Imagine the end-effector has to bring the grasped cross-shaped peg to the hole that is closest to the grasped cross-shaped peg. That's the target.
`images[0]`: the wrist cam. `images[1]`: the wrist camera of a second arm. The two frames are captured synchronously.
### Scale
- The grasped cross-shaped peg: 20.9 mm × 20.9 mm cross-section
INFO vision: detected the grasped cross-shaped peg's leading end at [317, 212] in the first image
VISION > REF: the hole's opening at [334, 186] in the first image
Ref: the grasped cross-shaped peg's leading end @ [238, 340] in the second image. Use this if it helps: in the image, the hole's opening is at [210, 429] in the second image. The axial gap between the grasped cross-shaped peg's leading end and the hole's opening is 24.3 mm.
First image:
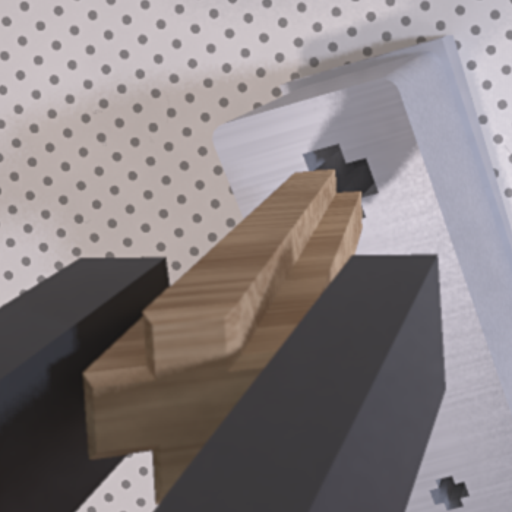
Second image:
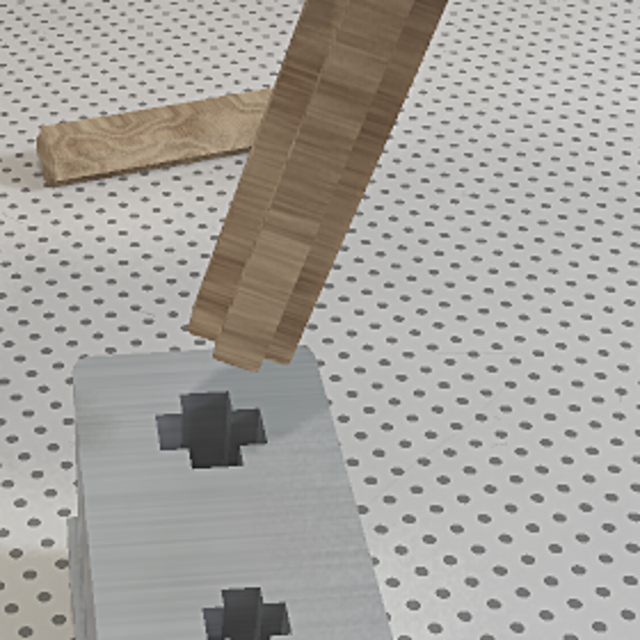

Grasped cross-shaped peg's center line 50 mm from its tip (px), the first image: [284, 264]
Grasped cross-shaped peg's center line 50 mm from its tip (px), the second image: [330, 110]
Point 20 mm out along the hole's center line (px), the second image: [215, 357]
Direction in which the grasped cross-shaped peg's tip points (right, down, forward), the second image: [-0.26, 0.72, 0.64]
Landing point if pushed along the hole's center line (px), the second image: [231, 428]
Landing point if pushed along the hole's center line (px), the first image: [349, 182]
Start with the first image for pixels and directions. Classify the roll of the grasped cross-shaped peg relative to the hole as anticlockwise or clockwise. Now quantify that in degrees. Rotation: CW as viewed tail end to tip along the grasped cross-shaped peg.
Clockwise, 16°
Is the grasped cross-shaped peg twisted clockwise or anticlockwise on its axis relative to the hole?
Clockwise
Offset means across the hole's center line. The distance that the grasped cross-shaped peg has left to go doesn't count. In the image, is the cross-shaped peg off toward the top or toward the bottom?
Top
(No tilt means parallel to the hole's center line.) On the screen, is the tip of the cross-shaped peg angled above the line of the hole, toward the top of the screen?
No
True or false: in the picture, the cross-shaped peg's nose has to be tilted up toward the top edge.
True
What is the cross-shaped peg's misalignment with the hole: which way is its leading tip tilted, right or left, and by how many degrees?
Left, 14 degrees
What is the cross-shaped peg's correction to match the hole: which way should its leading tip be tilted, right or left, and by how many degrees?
Right, 14 degrees
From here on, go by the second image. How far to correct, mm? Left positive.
4.3 mm
